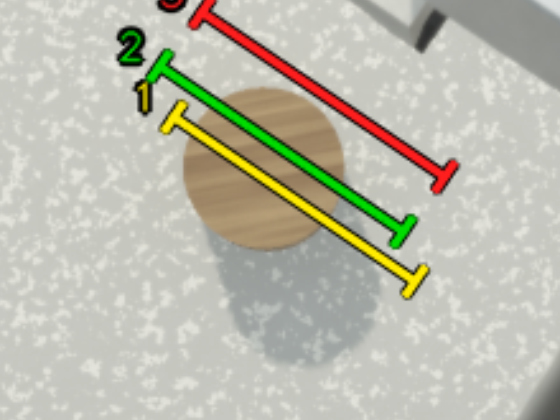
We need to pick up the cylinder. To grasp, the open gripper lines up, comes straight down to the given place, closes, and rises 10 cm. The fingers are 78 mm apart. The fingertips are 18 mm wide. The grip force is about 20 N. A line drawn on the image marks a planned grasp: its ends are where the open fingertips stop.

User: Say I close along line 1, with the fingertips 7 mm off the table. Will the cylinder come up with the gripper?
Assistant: Yes.
